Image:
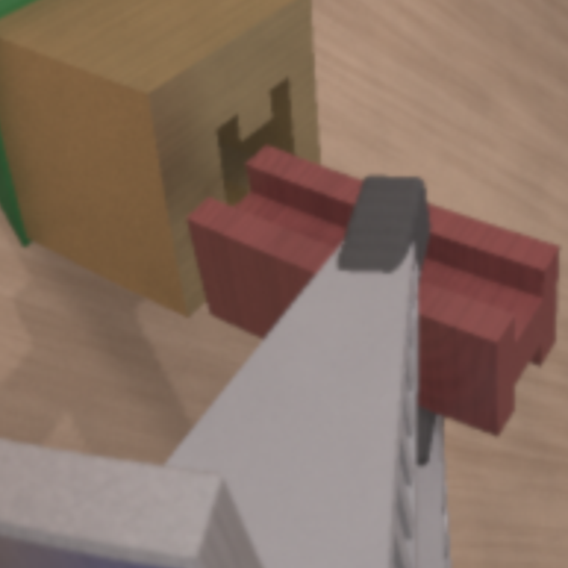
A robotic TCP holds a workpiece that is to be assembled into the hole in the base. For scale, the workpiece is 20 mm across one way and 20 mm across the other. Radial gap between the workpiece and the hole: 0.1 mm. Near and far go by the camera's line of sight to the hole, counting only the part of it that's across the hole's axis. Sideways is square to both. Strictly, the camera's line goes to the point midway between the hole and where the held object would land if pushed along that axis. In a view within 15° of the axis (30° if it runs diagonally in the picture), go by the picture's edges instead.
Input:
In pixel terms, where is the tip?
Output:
(237, 230)

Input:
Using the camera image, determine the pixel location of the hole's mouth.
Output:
(259, 152)

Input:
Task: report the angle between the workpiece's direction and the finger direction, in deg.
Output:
69.4 degrees

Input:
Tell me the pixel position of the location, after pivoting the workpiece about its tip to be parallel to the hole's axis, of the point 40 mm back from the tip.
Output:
(465, 314)

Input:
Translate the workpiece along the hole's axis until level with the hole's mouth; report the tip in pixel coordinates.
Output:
(193, 212)

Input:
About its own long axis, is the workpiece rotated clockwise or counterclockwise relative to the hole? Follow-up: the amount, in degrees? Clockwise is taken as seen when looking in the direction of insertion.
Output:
counterclockwise, 4.4 degrees

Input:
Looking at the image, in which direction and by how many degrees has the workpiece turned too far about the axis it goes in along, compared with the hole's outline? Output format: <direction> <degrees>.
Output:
counterclockwise 4.4

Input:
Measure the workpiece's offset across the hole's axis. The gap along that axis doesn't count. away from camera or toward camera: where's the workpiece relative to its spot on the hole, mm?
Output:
toward camera, 12.6 mm

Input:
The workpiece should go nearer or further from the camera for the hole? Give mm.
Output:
Further, 12.6 mm.

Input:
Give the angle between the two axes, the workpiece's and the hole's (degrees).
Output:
1.1 degrees
